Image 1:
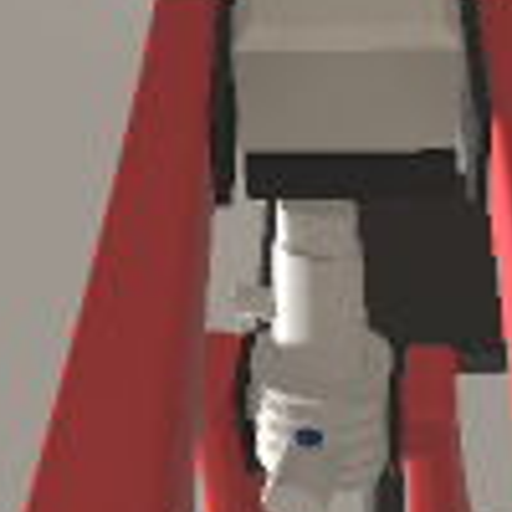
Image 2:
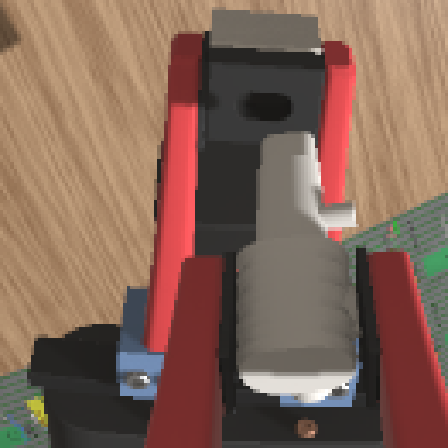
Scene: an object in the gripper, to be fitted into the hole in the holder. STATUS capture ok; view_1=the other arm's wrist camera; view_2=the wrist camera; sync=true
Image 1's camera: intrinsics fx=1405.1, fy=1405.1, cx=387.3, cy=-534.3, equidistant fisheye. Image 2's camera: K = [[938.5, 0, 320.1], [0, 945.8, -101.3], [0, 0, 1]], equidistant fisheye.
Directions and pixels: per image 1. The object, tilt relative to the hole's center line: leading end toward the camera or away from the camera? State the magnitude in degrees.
away, 14°
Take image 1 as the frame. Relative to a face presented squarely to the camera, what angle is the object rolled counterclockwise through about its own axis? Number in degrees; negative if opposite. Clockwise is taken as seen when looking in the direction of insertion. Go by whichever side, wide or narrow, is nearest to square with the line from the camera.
15
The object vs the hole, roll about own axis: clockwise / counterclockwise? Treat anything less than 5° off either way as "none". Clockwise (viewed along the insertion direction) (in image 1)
counterclockwise
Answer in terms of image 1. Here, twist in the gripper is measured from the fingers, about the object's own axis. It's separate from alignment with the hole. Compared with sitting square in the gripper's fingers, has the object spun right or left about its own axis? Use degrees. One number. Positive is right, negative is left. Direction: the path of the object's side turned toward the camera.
-7
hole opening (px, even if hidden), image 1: (349, 141)
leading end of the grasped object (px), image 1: (316, 204)
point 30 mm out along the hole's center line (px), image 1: (353, 296)
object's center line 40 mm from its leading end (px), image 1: (324, 443)
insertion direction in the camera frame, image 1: [0.00, -0.91, -0.41]
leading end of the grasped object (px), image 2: (288, 141)
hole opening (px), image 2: (263, 106)
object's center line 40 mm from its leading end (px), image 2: (296, 358)
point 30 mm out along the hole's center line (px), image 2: (267, 210)
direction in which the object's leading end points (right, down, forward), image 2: [-0.05, -0.52, 0.85]
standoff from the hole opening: 11.4 mm
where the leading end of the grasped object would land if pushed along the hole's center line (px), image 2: (285, 106)
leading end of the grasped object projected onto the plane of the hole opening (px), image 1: (312, 139)
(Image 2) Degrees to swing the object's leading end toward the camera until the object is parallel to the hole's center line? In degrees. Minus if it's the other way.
-14
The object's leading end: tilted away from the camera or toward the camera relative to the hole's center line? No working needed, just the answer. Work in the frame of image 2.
toward
